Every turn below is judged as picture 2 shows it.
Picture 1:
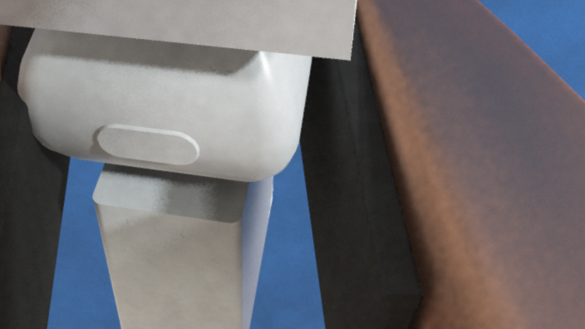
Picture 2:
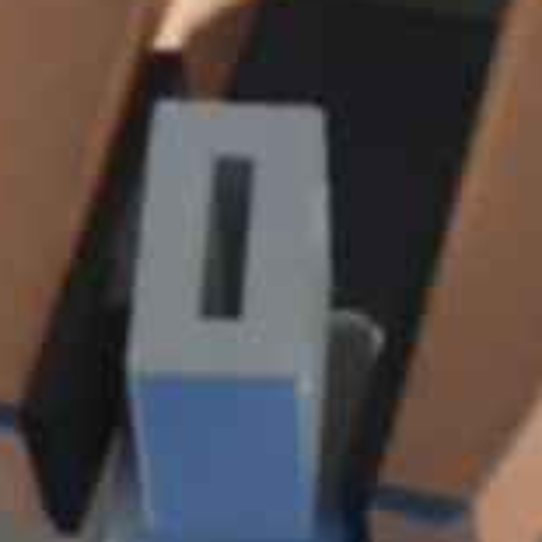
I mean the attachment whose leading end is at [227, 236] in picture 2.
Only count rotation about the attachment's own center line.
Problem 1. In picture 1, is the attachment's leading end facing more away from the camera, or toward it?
away

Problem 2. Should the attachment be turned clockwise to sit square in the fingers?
yes

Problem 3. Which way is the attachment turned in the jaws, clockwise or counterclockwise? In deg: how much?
12° counterclockwise
